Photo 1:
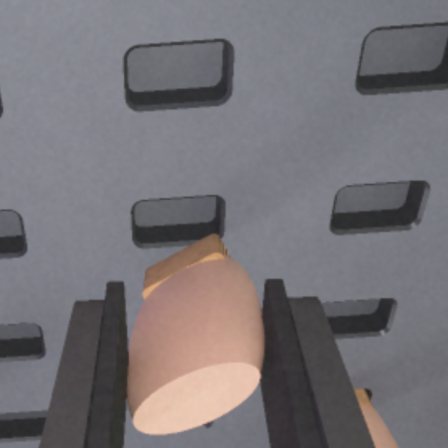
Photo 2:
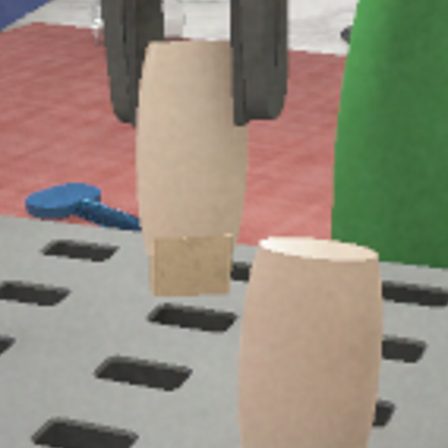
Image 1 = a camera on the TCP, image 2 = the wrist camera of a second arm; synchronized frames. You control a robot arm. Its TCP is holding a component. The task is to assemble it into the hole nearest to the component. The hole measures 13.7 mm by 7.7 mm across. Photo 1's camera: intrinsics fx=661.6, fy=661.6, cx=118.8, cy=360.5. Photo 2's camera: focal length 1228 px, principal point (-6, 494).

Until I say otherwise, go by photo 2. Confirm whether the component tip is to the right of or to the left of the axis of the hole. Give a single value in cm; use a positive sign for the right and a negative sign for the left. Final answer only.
0.0

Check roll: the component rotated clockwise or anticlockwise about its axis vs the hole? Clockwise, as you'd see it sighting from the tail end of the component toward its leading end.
anticlockwise

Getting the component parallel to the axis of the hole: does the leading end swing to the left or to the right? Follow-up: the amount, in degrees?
1° left

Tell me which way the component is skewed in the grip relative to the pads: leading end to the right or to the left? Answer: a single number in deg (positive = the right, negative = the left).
1

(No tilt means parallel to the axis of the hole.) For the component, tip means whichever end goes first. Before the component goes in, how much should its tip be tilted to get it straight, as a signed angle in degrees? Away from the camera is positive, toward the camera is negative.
+16°

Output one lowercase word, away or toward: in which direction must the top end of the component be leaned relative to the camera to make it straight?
toward

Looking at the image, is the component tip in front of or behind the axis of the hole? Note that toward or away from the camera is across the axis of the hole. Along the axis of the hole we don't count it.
in front

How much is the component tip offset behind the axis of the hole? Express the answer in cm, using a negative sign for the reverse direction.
-0.5

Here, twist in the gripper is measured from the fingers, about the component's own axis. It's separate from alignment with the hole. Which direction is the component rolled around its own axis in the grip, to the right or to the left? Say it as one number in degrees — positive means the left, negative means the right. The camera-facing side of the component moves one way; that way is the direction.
-28
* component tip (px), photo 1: (189, 268)
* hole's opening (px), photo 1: (178, 222)
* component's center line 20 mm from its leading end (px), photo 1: (191, 320)
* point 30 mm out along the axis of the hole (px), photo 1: (203, 346)
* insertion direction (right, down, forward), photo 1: [-0.04, -0.67, 0.74]
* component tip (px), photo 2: (189, 293)
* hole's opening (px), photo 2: (191, 317)
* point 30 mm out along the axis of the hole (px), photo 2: (196, 146)
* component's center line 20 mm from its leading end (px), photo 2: (191, 170)
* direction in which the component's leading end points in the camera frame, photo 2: [0.03, 0.96, 0.28]
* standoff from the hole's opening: 0.6 cm
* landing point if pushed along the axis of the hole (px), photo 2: (188, 328)
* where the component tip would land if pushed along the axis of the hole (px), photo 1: (184, 245)

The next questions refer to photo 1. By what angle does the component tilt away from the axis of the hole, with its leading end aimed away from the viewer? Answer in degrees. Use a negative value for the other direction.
16

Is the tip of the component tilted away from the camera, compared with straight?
Yes
